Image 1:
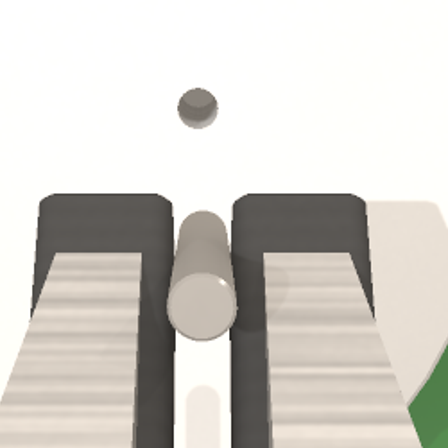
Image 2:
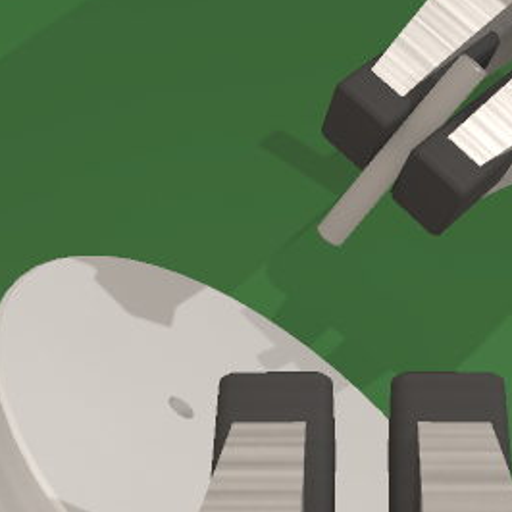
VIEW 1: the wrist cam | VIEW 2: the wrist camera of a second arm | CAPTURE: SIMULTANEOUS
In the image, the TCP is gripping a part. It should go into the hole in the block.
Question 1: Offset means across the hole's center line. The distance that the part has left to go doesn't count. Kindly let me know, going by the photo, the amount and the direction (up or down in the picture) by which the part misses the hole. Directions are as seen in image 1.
Down, 5.5 mm
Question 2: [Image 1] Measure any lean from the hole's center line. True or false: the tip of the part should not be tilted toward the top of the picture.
False
